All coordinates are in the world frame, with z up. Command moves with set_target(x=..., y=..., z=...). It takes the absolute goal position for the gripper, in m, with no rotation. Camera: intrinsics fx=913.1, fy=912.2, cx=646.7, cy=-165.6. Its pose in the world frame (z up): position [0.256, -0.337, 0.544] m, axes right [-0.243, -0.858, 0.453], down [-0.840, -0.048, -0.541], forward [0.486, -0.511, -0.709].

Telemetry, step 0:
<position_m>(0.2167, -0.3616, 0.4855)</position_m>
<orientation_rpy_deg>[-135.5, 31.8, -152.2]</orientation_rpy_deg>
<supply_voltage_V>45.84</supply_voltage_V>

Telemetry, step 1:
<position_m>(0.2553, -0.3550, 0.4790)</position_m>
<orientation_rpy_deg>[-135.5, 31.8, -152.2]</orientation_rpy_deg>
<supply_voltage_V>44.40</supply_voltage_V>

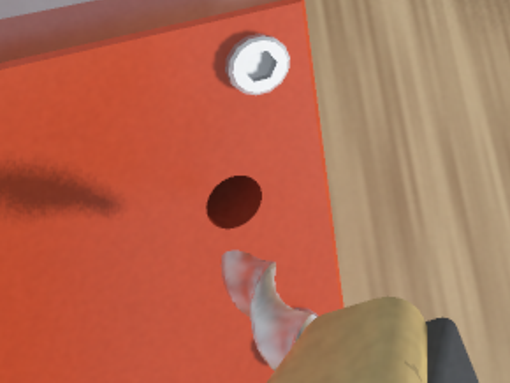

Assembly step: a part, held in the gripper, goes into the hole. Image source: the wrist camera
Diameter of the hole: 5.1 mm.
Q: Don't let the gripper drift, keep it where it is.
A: set_target(x=0.2553, y=-0.3550, z=0.4790)
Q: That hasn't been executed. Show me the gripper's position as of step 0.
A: (0.2167, -0.3616, 0.4855)
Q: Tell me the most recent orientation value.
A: [-135.5, 31.8, -152.2]
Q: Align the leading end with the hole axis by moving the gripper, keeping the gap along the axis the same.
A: set_target(x=0.2565, y=-0.3569, z=0.4795)
